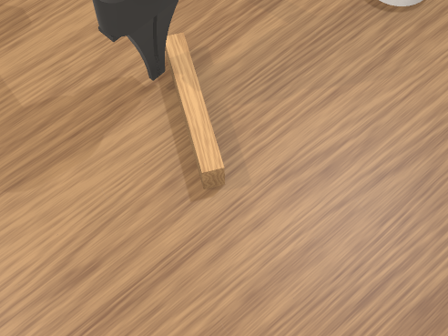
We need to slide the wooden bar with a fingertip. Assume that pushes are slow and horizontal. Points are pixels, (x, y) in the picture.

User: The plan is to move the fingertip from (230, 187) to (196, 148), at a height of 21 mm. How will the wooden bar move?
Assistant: It slides, and turns clockwise by about 5° (seen from above).
